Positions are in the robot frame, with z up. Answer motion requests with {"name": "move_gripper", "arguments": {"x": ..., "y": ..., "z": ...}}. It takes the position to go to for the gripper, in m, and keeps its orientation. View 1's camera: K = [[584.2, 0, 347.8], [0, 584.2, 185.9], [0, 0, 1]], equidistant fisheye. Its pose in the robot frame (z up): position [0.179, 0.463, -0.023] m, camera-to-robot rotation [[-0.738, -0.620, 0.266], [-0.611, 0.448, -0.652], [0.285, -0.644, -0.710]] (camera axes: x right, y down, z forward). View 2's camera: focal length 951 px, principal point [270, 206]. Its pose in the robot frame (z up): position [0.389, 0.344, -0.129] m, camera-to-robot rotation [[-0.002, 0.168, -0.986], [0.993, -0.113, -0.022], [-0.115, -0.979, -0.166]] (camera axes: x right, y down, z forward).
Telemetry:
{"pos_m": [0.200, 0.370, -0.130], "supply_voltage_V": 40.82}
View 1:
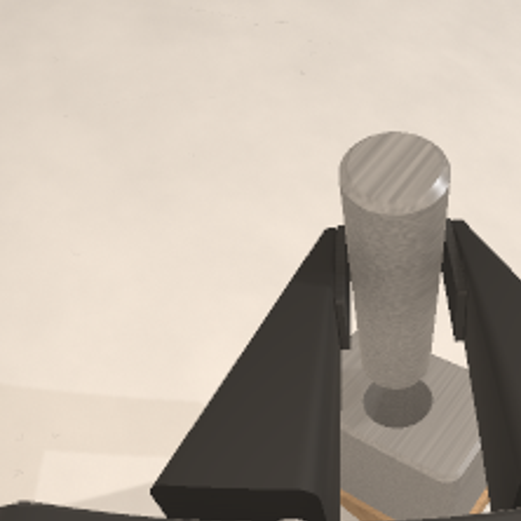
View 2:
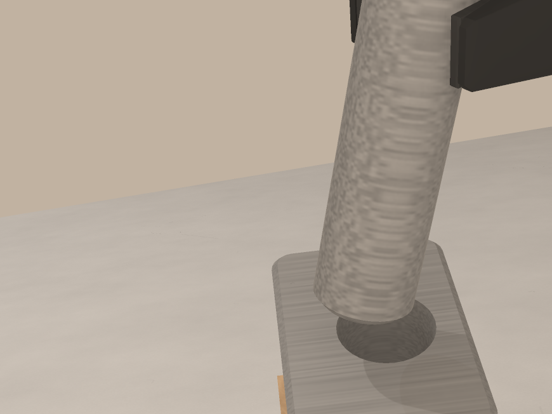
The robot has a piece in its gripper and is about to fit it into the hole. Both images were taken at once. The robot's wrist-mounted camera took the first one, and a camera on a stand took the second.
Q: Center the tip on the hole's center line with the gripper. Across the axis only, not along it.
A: {"name": "move_gripper", "arguments": {"x": 0.196, "y": 0.376, "z": -0.128}}
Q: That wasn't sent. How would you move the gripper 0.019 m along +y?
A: {"name": "move_gripper", "arguments": {"x": 0.200, "y": 0.389, "z": -0.130}}
